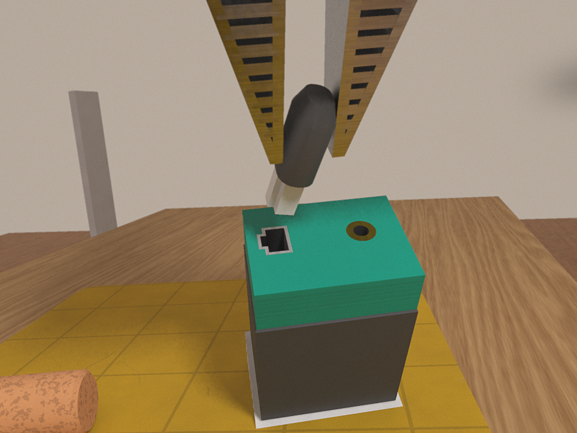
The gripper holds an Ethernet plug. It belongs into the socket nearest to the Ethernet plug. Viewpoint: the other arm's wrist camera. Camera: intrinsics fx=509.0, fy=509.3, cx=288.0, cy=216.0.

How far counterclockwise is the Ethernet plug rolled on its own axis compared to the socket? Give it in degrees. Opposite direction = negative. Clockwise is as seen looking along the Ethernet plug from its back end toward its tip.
1.9
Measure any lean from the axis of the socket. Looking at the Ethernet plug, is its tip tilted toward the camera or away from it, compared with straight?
away
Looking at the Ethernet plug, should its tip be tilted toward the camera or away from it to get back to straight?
toward
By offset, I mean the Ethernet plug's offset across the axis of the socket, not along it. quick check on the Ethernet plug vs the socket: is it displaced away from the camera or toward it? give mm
toward the camera, 1.6 mm
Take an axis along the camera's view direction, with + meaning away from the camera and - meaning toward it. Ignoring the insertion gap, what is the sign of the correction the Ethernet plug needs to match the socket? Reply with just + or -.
+
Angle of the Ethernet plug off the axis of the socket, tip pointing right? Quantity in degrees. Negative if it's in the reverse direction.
-15.1
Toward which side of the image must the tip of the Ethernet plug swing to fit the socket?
Right
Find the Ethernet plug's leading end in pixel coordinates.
x=281, y=203
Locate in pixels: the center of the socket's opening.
x=276, y=240
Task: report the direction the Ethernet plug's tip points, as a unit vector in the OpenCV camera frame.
[-0.26, 0.69, 0.68]
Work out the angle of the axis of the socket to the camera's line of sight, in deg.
47.1°
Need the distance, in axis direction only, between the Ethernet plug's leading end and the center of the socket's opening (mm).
18.8 mm
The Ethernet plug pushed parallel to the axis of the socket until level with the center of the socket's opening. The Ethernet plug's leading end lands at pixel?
x=281, y=242
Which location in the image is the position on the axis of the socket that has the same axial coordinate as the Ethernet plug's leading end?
x=275, y=200
